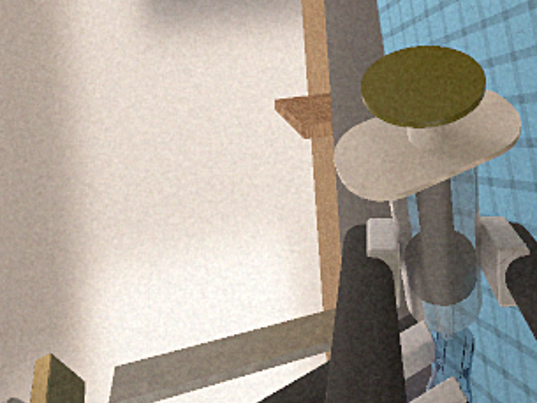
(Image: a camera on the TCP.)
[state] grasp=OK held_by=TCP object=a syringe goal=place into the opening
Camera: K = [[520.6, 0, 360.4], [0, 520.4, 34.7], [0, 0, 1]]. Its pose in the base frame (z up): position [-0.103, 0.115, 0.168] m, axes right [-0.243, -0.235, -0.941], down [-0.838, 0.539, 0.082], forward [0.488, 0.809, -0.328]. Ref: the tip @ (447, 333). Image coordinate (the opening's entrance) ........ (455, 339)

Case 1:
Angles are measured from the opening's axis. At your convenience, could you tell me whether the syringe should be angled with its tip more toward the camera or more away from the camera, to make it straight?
Toward
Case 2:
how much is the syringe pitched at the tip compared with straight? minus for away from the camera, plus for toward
-4.4°
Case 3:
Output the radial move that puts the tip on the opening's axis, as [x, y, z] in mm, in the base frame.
[-1.8, -1.2, -1.5]
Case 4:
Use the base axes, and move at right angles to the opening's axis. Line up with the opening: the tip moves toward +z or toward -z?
-z
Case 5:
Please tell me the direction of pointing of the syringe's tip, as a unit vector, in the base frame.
[-0.49, 0.84, -0.24]
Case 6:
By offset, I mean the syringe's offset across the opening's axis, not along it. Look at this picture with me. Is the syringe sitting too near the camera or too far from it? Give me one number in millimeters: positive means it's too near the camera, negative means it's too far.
-1.0 mm
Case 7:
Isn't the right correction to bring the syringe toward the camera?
Yes
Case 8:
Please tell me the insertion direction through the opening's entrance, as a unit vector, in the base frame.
[-0.50, 0.86, -0.11]
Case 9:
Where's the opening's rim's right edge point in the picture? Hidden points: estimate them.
(465, 341)
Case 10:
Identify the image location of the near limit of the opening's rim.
(454, 349)
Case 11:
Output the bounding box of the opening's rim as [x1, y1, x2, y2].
[445, 329, 465, 349]
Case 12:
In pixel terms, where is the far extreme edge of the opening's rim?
(456, 329)
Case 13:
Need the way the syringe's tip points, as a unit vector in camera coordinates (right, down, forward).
[0.14, 0.84, 0.52]
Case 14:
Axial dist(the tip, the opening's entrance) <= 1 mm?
Yes
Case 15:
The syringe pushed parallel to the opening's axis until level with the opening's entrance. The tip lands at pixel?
(447, 334)
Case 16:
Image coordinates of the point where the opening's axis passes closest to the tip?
(455, 338)
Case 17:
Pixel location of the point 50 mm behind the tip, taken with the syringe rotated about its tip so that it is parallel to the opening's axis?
(459, 213)
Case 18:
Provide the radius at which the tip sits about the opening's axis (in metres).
0.0027 m
